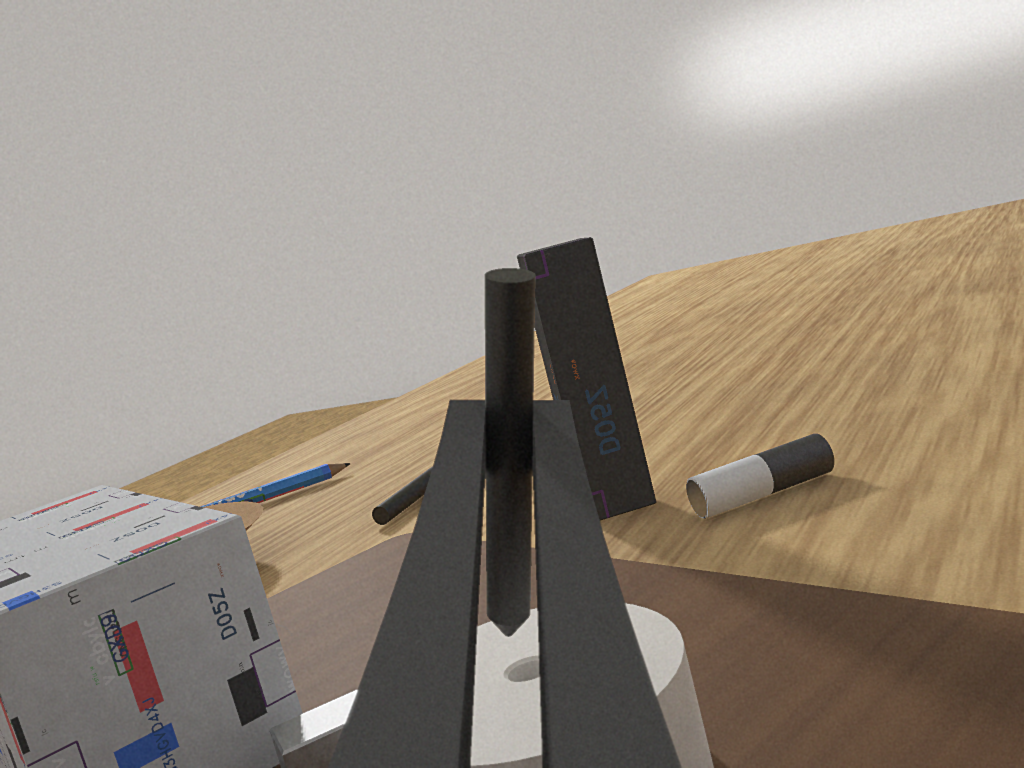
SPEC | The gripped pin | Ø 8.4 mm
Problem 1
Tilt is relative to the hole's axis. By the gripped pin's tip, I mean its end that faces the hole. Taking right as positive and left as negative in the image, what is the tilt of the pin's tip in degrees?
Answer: -13°
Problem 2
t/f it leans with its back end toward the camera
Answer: true
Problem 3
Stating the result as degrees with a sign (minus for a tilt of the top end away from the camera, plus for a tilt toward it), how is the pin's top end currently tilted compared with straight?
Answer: +15°
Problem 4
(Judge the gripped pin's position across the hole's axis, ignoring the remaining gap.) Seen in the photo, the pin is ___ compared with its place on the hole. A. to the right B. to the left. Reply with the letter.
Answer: B
